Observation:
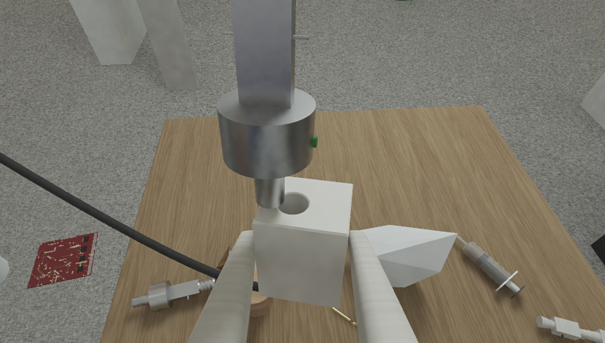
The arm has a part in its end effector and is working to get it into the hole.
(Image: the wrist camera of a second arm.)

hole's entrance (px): (292, 202)
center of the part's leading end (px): (270, 199)
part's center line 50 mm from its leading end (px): (265, 64)
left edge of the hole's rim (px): (276, 203)
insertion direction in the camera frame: [-0.02, 0.82, 0.57]
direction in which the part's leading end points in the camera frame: [-0.03, 0.82, 0.57]
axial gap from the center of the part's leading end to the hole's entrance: 3.8 mm
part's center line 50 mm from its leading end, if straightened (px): (262, 64)
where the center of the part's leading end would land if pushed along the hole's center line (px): (270, 207)
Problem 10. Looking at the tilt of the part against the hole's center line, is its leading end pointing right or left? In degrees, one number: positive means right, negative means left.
-1
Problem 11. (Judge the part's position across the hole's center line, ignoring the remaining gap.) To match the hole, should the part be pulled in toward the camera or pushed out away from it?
Pushed out
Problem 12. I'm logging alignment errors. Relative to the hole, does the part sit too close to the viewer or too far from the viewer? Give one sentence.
It sits too close to the viewer.
